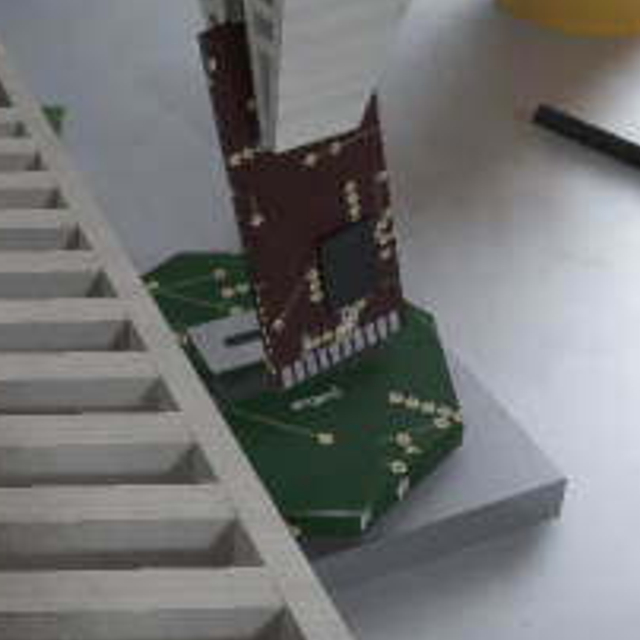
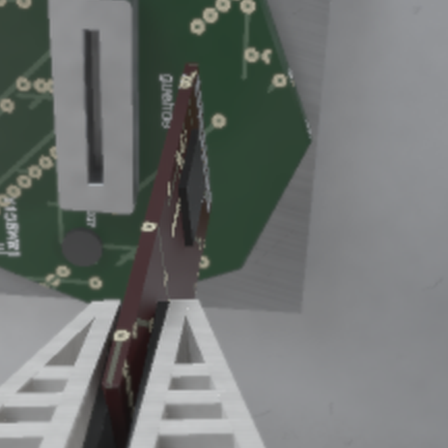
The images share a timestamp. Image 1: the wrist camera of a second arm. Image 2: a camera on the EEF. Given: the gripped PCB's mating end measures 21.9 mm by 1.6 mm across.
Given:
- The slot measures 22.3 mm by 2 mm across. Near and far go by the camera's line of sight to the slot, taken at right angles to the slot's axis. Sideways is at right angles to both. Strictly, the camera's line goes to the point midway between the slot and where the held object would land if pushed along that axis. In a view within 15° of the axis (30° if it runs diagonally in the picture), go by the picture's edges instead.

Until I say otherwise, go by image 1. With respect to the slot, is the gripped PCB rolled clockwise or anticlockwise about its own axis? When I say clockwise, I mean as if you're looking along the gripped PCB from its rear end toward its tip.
Anticlockwise
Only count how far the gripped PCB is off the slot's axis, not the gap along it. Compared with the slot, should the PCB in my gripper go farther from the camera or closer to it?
It should go farther from the camera.
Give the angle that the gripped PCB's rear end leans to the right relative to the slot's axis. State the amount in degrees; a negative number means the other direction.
-9
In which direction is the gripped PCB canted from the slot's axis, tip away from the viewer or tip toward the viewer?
Away
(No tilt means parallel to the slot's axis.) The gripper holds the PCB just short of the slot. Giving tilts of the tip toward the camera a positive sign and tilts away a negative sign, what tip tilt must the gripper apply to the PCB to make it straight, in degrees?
+3°
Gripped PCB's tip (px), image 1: (340, 357)
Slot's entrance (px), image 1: (290, 324)
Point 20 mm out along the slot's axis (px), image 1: (293, 220)
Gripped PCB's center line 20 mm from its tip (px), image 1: (321, 249)
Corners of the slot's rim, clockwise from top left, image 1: (222, 339), (351, 303), (357, 310), (227, 347)
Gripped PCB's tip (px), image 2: (199, 137)
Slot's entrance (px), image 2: (93, 111)
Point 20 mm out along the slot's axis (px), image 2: (67, 170)
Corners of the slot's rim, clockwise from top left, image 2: (83, 30), (98, 31), (102, 184), (88, 183)
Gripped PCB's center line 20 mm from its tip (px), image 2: (180, 224)
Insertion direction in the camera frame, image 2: [-0.01, -0.55, 0.83]
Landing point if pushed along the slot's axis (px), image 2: (202, 120)
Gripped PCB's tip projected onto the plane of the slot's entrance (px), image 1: (338, 389)
